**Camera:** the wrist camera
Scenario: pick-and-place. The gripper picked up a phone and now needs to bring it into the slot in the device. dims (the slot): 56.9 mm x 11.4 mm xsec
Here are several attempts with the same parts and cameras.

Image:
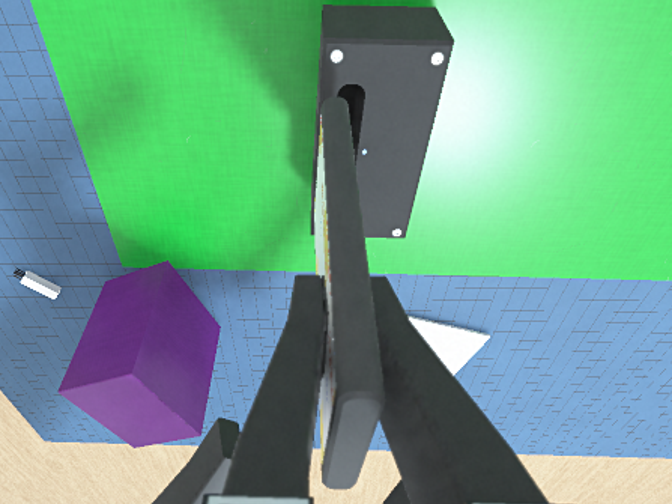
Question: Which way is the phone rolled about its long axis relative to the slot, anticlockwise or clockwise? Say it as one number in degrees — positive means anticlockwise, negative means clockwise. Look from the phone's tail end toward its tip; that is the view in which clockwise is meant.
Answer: 0

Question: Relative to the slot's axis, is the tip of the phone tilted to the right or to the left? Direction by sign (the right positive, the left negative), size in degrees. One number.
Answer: -1

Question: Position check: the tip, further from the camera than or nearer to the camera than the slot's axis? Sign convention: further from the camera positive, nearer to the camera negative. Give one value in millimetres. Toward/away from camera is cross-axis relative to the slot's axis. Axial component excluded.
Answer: -2.7

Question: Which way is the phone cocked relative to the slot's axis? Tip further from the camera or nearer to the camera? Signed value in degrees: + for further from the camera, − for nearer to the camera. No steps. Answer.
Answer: -3

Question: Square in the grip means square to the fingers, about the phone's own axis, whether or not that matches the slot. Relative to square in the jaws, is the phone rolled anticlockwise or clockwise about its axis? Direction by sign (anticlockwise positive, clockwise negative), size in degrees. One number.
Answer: 0
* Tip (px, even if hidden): (329, 161)
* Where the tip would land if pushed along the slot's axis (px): (328, 146)
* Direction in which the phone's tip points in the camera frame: [0.03, -0.78, 0.63]
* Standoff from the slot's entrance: 12.3 mm

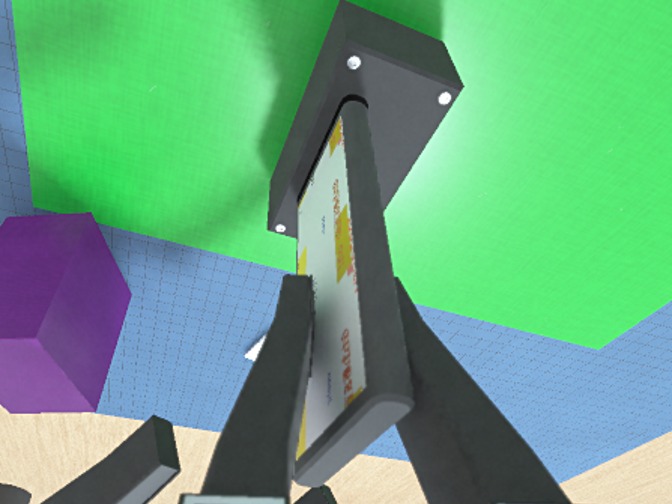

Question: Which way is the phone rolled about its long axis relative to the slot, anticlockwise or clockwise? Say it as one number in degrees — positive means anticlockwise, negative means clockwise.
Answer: 0

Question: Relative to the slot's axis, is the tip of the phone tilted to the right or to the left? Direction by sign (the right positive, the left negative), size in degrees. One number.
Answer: 0

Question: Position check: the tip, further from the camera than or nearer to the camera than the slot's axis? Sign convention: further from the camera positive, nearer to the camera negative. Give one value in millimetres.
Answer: +0.1

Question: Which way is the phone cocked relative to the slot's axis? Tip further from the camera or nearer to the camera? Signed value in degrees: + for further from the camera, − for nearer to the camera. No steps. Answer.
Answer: 0

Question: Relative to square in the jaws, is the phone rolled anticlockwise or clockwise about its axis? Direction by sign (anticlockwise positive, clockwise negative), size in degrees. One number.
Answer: -19
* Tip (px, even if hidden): (329, 162)
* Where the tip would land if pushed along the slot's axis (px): (328, 158)
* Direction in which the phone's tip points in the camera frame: [0.04, -0.78, 0.63]
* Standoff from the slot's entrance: 2.7 mm

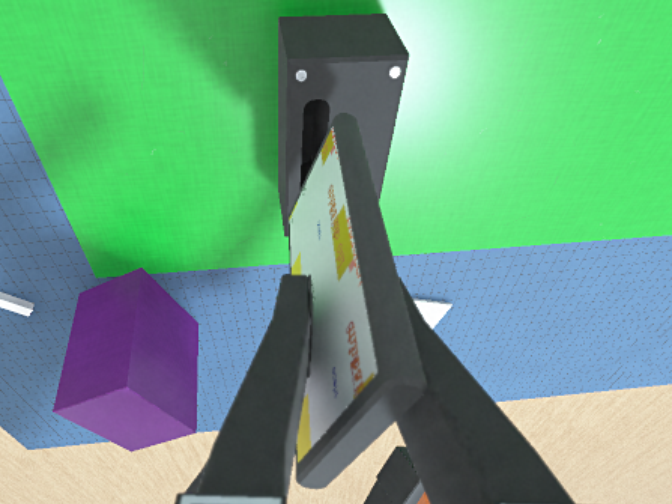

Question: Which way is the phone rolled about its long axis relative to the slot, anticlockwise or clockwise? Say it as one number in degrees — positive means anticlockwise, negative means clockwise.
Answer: -21

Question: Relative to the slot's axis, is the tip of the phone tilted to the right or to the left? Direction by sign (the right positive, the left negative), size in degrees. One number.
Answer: +3

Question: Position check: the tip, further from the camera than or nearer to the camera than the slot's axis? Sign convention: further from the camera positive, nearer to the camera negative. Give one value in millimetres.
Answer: -5.0

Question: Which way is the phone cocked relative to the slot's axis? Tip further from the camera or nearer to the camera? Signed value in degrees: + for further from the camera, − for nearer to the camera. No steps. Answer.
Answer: +6

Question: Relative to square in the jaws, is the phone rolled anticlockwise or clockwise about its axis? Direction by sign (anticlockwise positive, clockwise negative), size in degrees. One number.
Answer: -21
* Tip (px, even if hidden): (319, 173)
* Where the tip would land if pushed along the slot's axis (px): (314, 149)
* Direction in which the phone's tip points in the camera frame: [0.00, -0.73, 0.68]
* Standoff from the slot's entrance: 18.1 mm

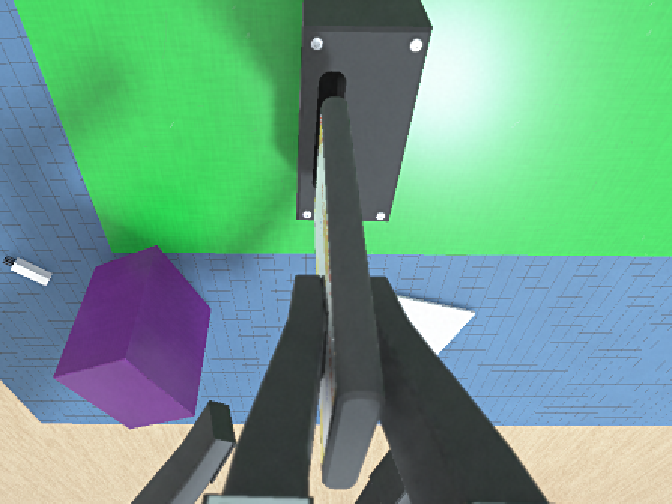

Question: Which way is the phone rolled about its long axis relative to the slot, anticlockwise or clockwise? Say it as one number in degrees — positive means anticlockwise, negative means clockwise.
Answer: 0

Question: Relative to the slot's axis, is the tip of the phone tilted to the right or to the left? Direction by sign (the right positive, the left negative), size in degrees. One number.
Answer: 0

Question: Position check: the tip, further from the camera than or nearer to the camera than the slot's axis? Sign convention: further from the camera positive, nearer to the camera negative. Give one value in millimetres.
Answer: 0.0

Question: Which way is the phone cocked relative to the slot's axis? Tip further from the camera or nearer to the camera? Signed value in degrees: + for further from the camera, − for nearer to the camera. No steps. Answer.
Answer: 0

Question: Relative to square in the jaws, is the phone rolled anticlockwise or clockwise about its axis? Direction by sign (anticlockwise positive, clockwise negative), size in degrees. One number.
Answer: 0
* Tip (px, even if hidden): (329, 161)
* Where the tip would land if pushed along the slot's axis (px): (327, 137)
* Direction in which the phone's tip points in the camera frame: [0.03, -0.78, 0.63]
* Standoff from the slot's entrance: 19.4 mm

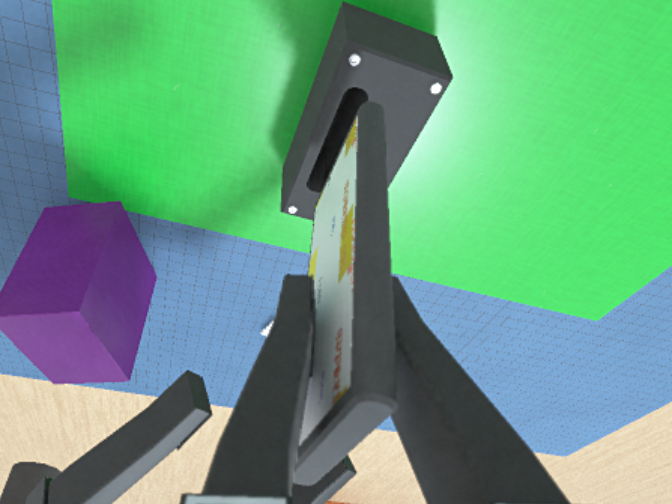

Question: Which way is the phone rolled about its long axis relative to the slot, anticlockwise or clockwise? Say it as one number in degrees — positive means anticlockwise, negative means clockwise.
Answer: 0

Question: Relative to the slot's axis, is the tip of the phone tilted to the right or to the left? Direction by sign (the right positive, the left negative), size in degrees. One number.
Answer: +4

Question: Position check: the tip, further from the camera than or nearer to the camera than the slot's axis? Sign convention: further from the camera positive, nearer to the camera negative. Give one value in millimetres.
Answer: -9.7

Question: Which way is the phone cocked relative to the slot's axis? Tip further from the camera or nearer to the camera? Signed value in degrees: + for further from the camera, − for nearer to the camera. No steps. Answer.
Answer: +2

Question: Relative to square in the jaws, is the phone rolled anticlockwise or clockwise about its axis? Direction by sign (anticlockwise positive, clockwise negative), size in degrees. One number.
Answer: -17
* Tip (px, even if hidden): (346, 162)
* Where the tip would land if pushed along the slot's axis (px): (343, 124)
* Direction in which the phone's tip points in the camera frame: [0.12, -0.77, 0.63]
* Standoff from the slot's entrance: 30.1 mm
